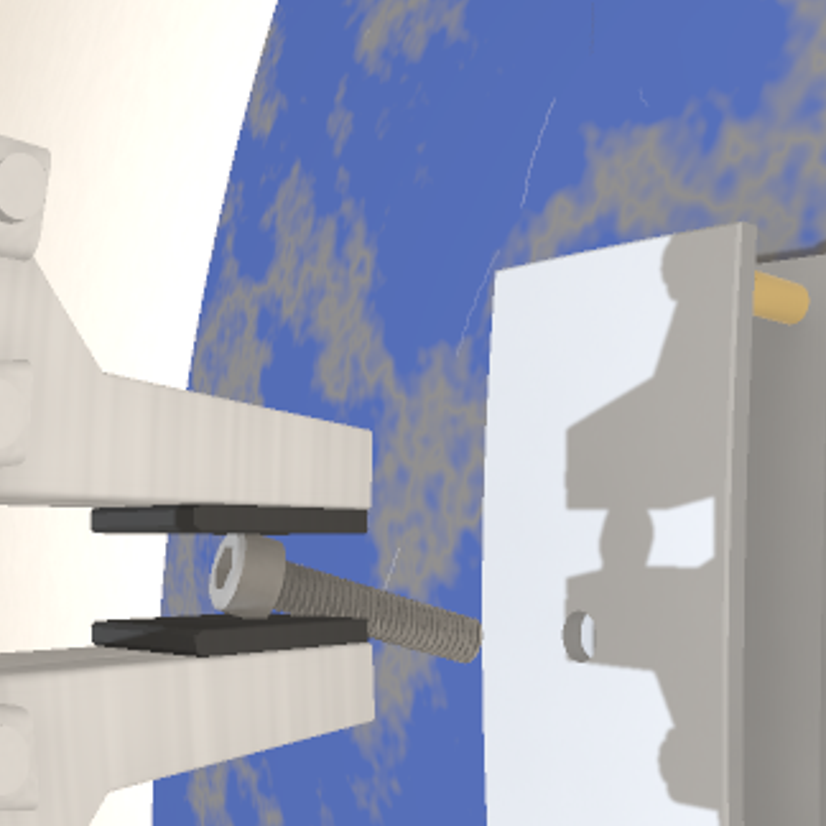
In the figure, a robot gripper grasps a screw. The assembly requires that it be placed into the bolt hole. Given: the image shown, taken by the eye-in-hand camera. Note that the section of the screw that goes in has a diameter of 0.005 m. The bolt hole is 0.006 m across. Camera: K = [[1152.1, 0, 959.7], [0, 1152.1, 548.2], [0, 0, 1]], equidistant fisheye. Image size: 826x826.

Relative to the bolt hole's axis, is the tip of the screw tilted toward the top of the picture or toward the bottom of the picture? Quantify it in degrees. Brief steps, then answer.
Tip at x=470, y=641
20 mm back along its center line: x=303, y=592
If it were straight, that would be at x=306, y=652
The difference has a component of 60.8 px toward the top of the picture
At about 10.74 px/mm, that's 60.8 / 10.74 = 5.7 mm
Its rear end leans asin(5.7 / 20) = 17° that way, so its tip points toward the bottom of the picture
Final answer: 17 degrees down
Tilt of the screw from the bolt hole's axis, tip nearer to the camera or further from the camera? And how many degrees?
4 degrees nearer
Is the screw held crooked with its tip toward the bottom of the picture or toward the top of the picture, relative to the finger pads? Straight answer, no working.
Down
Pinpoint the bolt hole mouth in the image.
x=579, y=636
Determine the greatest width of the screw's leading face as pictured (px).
46
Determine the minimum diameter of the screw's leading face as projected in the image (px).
23
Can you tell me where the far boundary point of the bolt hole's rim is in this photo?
x=562, y=638
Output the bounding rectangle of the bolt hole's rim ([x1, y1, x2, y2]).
[562, 610, 596, 662]
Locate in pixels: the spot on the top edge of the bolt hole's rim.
x=577, y=610
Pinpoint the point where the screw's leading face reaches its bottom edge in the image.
x=467, y=664
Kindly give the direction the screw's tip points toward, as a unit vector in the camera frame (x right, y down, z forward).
[0.54, 0.28, 0.80]
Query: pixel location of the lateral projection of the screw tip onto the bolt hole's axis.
x=469, y=645
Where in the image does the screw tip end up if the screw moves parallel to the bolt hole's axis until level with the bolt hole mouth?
x=581, y=633
